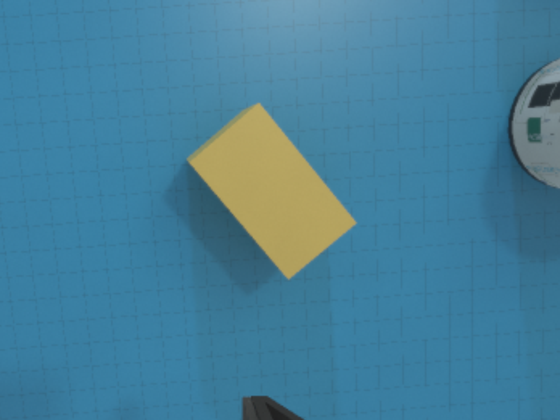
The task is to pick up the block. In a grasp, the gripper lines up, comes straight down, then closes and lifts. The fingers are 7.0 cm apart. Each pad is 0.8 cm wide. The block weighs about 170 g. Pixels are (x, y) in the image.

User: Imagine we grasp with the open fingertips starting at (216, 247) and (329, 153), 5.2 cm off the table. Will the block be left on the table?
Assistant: No.
